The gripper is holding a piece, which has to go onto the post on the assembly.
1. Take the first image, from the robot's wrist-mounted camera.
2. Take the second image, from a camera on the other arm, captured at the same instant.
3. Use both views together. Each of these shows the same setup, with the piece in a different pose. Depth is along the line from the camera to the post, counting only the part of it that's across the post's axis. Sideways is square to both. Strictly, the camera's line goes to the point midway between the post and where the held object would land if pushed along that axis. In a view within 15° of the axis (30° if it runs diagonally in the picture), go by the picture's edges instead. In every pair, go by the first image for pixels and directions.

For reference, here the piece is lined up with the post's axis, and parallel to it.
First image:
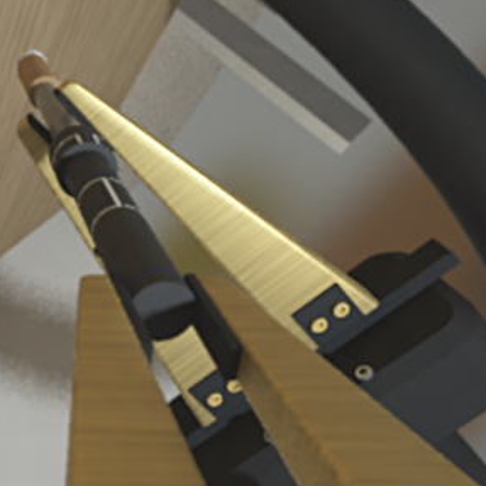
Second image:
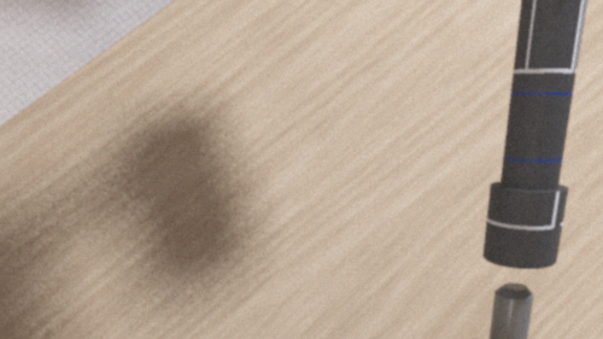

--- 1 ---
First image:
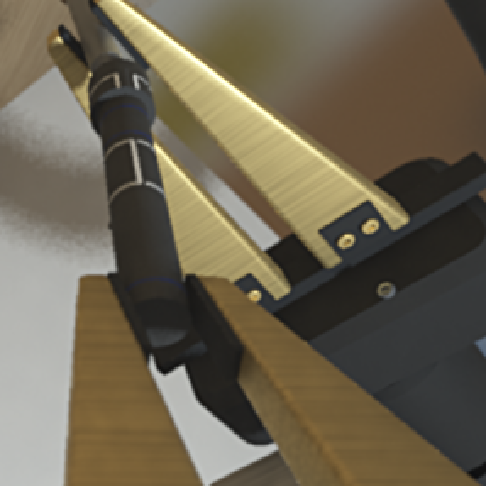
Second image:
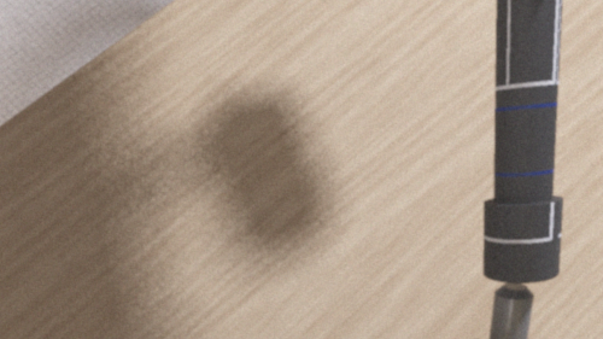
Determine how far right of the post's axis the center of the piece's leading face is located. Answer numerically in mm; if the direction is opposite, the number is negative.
0.6

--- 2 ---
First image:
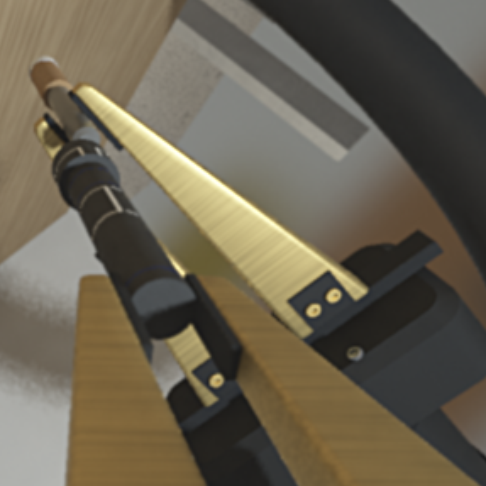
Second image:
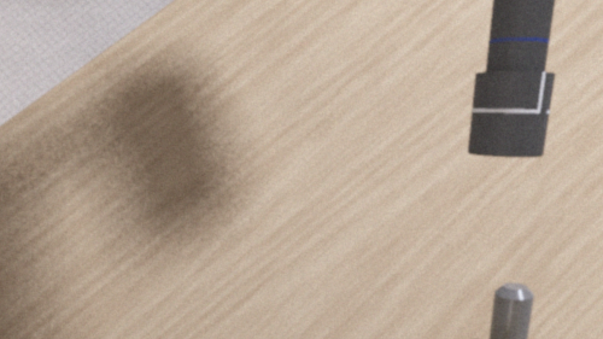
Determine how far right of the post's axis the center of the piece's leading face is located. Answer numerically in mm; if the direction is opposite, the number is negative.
-5.0
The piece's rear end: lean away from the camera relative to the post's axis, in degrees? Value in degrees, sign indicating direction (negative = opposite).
-2.3
